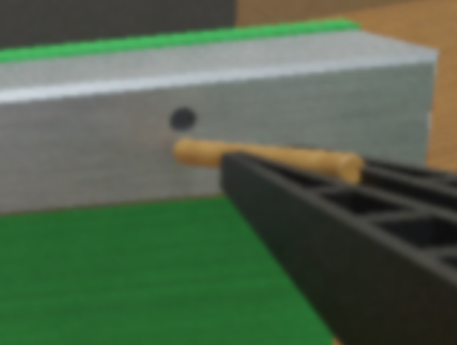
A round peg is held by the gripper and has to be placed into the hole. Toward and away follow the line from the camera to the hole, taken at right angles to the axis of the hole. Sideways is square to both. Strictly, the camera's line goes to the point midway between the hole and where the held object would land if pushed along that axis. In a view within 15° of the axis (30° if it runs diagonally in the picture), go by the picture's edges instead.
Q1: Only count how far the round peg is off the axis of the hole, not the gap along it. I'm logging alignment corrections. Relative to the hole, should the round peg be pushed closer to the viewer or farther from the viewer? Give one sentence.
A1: It should be pushed closer to the viewer.

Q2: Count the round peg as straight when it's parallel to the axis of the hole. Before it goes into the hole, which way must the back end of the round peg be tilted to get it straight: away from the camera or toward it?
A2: The back end must be tilted 2° toward the camera.

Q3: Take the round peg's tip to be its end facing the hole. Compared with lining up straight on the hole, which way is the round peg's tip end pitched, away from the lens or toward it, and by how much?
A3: Toward the lens, 2°

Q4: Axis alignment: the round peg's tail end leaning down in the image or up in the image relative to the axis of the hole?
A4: up

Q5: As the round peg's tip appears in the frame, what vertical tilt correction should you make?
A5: Tip tilted up
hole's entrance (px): [183, 120]
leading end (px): [183, 152]
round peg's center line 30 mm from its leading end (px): [331, 167]

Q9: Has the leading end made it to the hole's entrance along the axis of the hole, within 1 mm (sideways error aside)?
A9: yes
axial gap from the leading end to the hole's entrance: 1 mm
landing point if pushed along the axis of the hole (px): [181, 151]
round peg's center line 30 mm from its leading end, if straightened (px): [296, 212]
